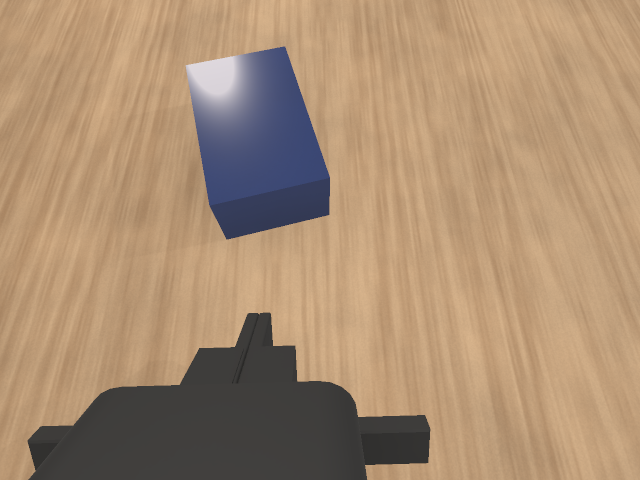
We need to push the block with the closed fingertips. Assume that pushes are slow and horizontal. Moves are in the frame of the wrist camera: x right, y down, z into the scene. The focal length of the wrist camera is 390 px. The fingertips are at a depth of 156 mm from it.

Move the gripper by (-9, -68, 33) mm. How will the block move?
It slides along with almost no turn.
